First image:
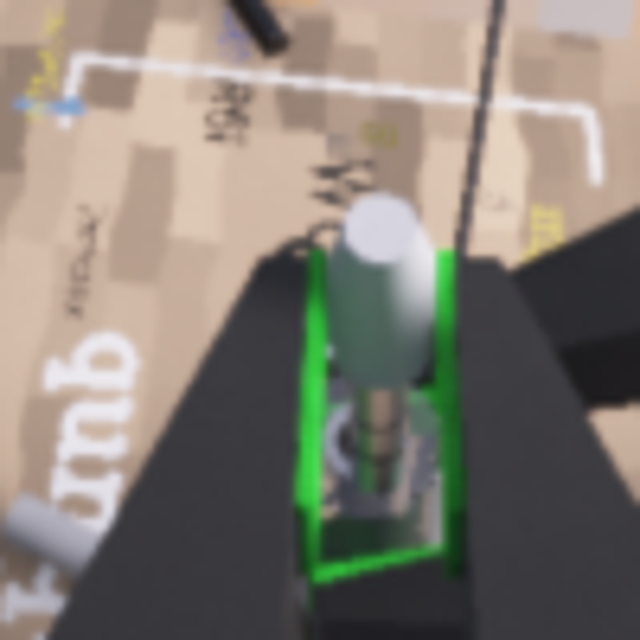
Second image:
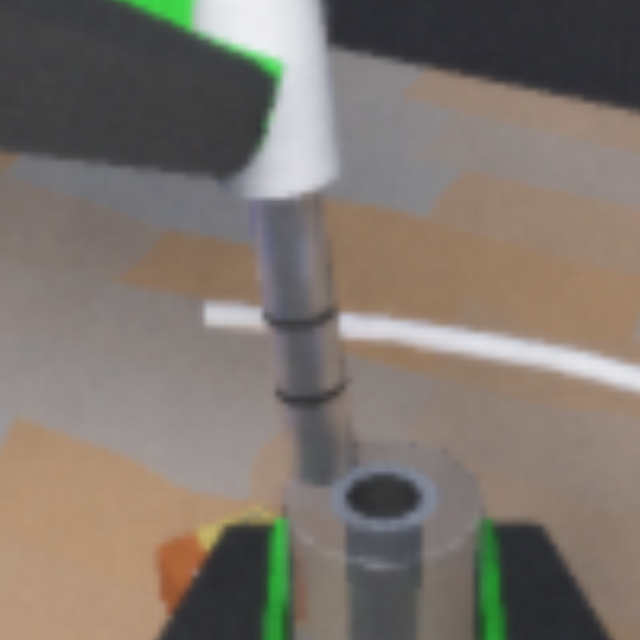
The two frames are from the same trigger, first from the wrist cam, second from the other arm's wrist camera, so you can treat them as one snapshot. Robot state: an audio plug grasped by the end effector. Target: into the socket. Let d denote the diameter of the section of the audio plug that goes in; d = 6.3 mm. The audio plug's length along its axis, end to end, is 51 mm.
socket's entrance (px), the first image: [365, 439]
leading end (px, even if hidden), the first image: [377, 469]
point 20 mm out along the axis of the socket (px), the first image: [365, 338]
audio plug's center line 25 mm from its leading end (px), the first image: [379, 364]
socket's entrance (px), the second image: [383, 496]
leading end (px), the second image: [323, 471]
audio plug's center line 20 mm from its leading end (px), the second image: [295, 275]
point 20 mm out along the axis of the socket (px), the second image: [383, 304]
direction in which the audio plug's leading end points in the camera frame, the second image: [0.11, 0.92, 0.38]
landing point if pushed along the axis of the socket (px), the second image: [324, 498]
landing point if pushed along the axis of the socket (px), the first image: [377, 483]
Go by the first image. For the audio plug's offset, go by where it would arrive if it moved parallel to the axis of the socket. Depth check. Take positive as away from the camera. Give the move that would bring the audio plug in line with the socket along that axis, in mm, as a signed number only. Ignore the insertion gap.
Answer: +5.2
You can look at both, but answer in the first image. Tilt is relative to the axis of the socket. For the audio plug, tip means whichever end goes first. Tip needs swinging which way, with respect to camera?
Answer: Toward the camera.
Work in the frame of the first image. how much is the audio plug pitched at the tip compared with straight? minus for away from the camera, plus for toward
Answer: -6°
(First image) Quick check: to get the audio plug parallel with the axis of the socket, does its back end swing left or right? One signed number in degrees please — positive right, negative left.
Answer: 0
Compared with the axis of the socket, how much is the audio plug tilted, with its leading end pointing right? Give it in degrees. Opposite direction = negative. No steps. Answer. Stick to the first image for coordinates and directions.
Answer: 0
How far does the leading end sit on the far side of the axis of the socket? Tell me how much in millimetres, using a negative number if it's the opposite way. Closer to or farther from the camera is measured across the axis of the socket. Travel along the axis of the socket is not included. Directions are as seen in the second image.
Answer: -0.1
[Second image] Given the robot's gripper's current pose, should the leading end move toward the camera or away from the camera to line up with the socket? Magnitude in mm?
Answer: away, 0.1 mm
